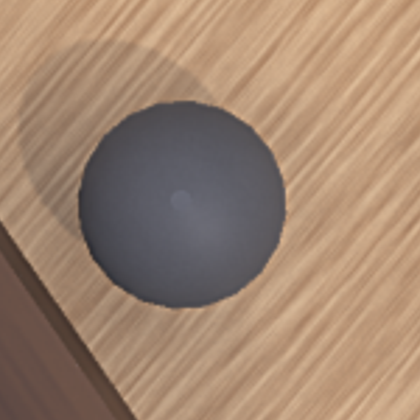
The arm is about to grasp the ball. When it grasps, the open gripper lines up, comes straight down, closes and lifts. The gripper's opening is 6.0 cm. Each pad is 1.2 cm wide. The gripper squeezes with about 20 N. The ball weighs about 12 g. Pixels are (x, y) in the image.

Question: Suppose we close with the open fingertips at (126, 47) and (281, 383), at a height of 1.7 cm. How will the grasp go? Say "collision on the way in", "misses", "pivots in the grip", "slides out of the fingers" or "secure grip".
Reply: secure grip
